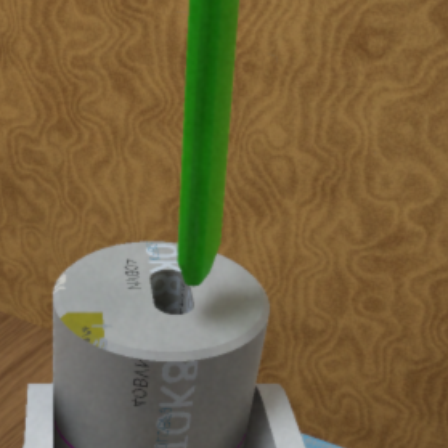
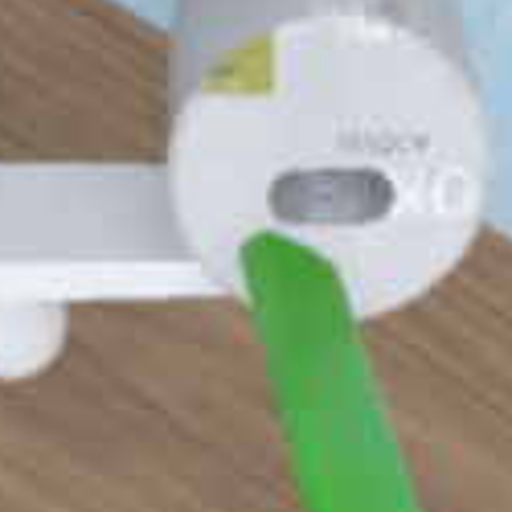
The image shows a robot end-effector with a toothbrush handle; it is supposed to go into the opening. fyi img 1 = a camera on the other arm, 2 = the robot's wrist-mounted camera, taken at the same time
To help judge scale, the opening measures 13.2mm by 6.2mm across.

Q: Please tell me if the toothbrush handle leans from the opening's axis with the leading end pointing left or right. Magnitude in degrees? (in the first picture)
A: 3 degrees right

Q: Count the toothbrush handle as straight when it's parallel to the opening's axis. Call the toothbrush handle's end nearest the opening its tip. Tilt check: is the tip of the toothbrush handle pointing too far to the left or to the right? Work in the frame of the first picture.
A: right

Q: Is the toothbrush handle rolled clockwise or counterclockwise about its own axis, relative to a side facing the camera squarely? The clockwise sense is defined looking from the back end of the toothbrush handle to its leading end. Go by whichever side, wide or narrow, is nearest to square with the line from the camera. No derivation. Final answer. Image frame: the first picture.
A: clockwise

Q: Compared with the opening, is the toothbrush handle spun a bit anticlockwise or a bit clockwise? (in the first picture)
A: clockwise

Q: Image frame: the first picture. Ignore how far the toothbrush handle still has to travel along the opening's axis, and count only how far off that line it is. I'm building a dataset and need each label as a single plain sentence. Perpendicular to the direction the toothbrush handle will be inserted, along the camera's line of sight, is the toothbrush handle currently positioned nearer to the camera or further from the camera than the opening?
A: It is positioned nearer to the camera.

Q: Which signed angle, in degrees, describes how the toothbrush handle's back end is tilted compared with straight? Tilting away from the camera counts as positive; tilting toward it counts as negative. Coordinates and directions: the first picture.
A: +5°

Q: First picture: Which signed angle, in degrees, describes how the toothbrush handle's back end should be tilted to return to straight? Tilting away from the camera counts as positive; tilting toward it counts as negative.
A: -5°
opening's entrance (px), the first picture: (171,291)
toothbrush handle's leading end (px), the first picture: (197,276)
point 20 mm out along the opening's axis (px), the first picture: (184,169)
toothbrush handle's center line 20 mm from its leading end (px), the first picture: (206,140)
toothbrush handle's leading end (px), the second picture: (284,248)
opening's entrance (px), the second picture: (331,197)
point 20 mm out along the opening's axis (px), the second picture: (340,291)
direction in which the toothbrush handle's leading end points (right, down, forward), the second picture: [-0.10, -0.63, 0.77]
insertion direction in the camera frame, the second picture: [0.00, -0.67, 0.74]
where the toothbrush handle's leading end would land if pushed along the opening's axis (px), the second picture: (283,223)
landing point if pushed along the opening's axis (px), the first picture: (193,308)

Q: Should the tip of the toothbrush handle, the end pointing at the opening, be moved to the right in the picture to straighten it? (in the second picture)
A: Yes

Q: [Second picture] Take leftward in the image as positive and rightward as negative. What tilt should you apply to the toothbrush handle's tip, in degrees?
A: -6°

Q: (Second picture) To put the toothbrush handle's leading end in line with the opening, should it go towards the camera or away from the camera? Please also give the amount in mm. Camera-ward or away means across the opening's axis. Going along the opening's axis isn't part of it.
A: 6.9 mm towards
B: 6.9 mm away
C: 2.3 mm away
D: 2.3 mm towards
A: D

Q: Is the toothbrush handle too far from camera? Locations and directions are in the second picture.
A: Yes
